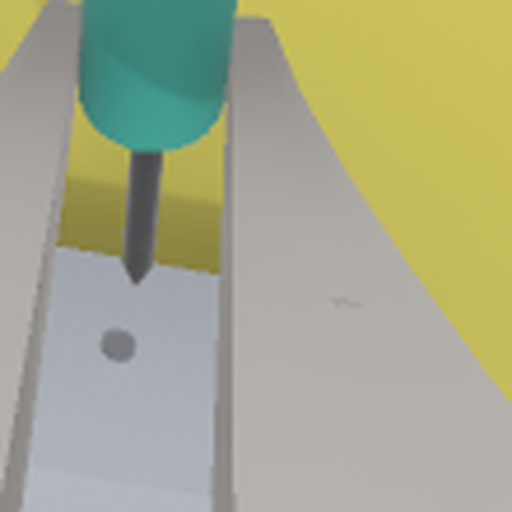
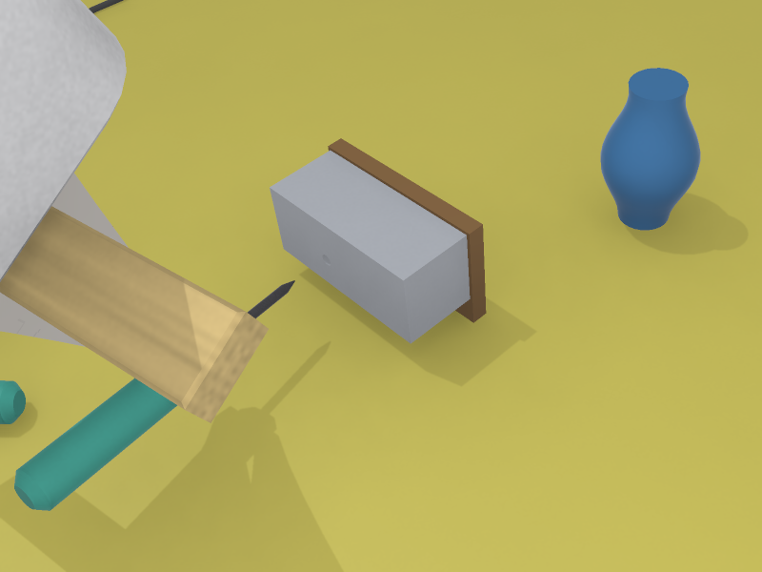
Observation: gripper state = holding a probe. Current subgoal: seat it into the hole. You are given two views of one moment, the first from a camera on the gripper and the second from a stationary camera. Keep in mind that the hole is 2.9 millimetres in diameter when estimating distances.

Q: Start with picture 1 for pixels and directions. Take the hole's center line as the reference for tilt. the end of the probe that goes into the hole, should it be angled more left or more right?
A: left
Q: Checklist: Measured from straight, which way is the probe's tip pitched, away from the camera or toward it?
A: The tip is pitched 8° away from the camera.
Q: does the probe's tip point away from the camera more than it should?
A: yes
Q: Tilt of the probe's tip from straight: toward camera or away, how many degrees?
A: Away, 8°
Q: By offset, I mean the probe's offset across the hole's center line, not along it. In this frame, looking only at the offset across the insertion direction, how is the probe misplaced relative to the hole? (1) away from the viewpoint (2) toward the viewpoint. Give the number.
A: 2
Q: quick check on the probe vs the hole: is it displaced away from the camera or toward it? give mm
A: toward the camera, 1.2 mm
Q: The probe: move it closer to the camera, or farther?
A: Farther
